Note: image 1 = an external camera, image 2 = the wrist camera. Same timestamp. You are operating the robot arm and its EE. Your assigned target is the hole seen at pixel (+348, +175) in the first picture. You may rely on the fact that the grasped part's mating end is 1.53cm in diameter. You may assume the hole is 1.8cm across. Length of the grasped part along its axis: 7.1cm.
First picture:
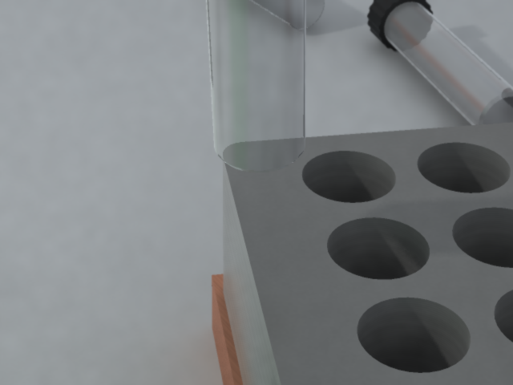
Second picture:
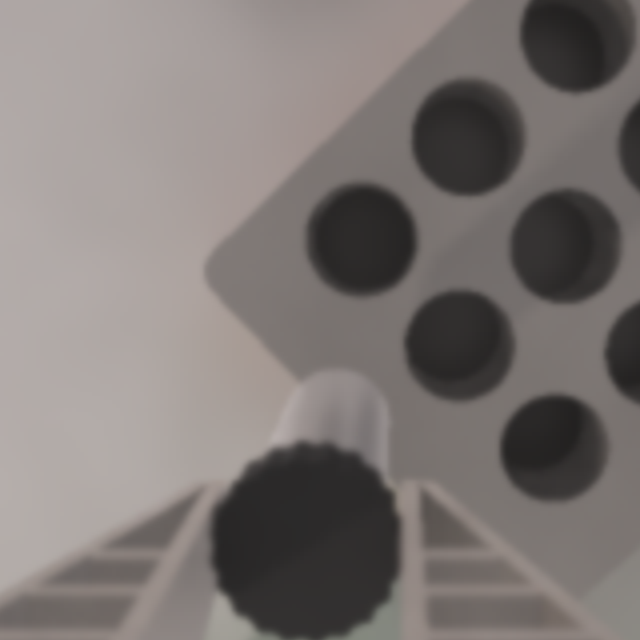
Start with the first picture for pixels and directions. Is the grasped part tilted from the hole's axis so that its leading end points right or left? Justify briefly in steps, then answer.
Leading end at [259, 148]
20 mm back along its center line: [257, 43]
If it were straight, that would be at [262, 41]
The difference has a component of 4.5 px left
At about 6.33 px/mm, that's 4.5 / 6.33 = 0.7 mm
Its back end leans asin(0.7 / 20) = 2° that way, so its leading end points right
Answer: Right
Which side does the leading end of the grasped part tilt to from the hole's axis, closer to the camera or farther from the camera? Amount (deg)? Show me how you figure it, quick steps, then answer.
Leading end at [259, 148]
20 mm back along its center line: [257, 43]
If it were straight, that would be at [262, 41]
The difference has a component of 2.4 px closer to the camera
At about 2.91 px/mm, that's 2.4 / 2.91 = 0.8 mm
Its back end leans asin(0.8 / 20) = 2° that way, so its leading end points farther from the camera
Answer: 2° farther
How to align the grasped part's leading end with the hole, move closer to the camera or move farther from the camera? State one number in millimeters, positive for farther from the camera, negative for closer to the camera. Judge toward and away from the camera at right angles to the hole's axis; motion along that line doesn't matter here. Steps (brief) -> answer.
Leading end at [259, 148], hole at [348, 175]
Gap along the axis ≈ 18.2 mm
Pushed straight in, it lands at [258, 236]
Its miss has a component of 64.3 px closer to the camera
Scale that way ≈ 3.11 px/mm
Offset = 64.3 / 3.11 = 20.7 mm
Answer: +20.7
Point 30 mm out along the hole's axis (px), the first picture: [359, 34]
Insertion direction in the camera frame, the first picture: [-0.01, 0.82, 0.56]
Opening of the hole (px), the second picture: [362, 240]
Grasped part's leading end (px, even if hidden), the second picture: [337, 419]
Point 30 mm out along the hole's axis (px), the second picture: [358, 241]
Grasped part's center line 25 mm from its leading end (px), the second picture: [329, 454]
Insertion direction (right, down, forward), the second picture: [-0.01, -0.21, 0.98]
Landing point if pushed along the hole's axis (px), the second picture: [341, 404]
